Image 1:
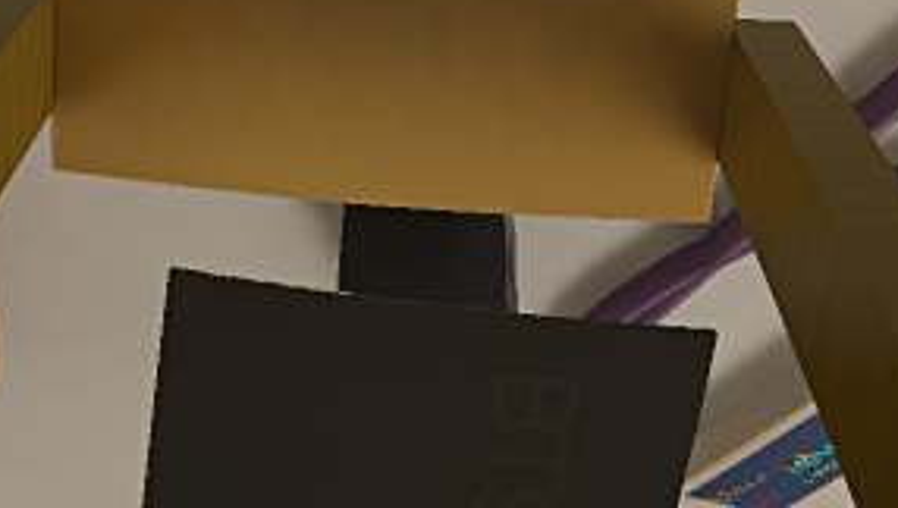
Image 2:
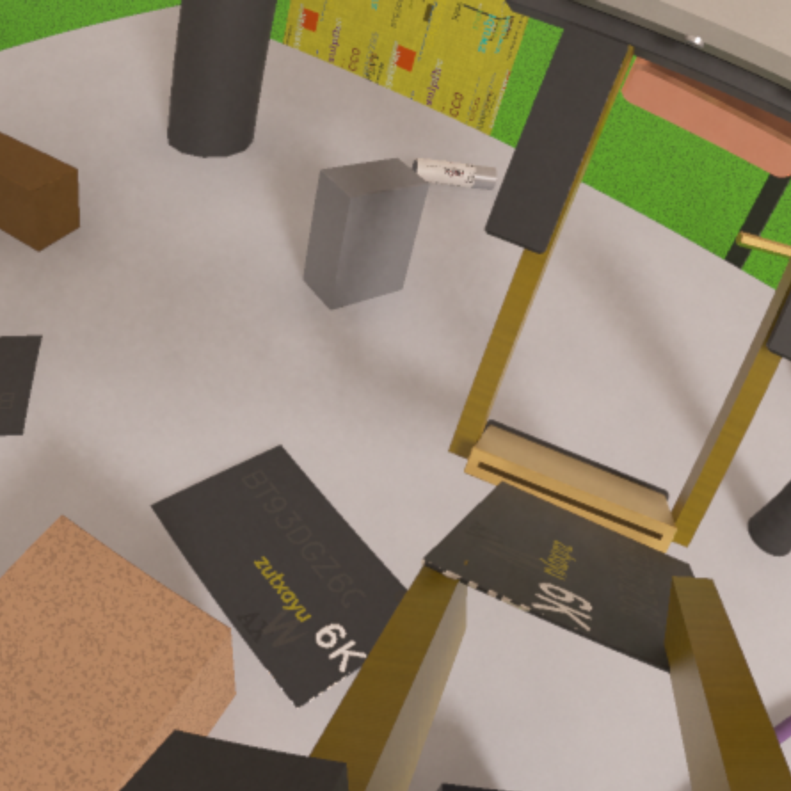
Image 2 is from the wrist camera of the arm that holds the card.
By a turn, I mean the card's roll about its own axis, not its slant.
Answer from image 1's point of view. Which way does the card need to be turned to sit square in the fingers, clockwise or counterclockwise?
clockwise
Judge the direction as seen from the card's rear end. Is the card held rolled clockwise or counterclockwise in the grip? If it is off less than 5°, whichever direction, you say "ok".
clockwise
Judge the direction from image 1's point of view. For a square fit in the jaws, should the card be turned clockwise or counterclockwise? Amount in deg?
20° clockwise
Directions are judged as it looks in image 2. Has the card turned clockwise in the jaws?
yes
